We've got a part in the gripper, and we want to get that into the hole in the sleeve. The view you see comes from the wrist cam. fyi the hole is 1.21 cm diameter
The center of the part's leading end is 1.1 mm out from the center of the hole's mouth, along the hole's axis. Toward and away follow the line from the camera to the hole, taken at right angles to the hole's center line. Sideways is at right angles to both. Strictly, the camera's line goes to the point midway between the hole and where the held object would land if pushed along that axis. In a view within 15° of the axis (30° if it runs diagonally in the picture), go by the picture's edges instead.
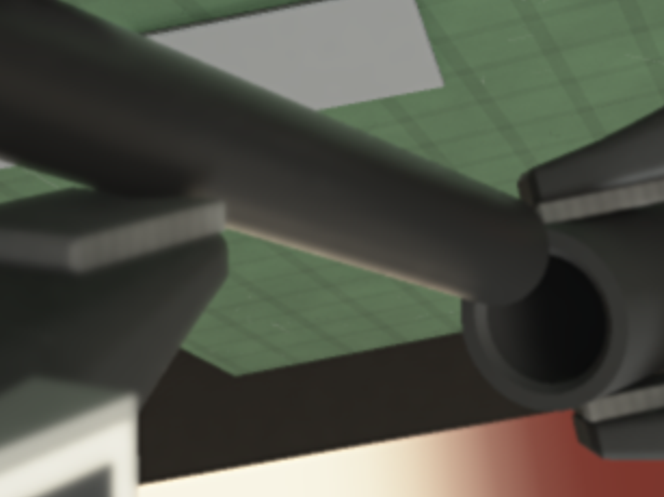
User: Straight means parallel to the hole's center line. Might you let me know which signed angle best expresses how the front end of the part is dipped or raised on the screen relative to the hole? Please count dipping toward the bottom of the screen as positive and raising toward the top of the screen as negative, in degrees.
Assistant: +13.4°
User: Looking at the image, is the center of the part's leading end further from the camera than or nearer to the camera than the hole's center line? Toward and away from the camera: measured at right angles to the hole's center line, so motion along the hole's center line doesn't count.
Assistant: Further
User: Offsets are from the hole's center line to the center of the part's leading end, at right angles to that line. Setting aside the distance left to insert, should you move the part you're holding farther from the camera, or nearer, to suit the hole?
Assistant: Nearer
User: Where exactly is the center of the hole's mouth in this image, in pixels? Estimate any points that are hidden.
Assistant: (541, 319)
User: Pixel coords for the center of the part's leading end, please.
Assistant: (503, 251)
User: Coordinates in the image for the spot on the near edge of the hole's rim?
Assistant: (599, 304)
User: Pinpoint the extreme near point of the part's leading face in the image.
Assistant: (540, 241)
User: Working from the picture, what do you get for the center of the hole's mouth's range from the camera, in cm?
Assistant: 16.1 cm
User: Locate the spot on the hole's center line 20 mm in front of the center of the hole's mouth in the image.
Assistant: (444, 350)
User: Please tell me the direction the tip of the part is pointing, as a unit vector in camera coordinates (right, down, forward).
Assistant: [0.55, 0.31, 0.78]
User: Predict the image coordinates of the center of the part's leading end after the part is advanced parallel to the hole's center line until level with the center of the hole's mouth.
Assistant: (507, 250)
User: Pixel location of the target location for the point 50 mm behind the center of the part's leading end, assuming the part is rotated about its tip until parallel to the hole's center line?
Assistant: (197, 321)
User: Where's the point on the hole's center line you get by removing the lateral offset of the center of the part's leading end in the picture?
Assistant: (537, 321)
